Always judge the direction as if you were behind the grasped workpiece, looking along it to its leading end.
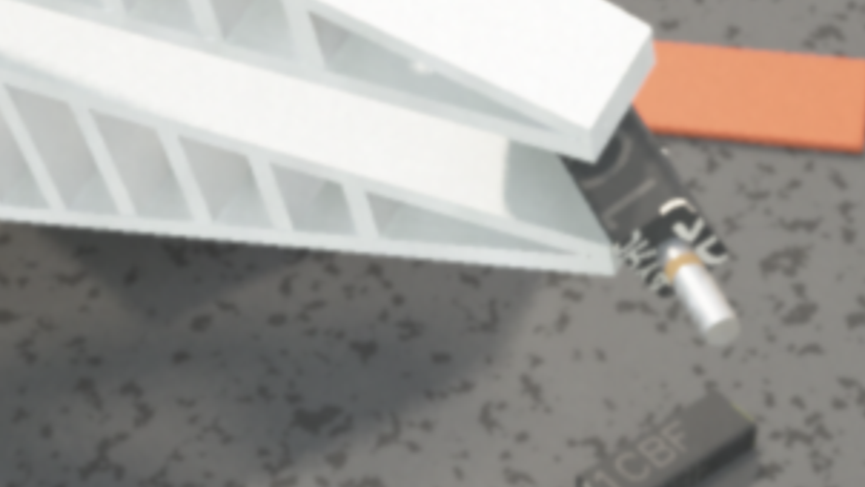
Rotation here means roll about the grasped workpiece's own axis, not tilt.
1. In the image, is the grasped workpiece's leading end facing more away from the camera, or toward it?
Toward
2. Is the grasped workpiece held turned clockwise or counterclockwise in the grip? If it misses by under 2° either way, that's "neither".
Clockwise
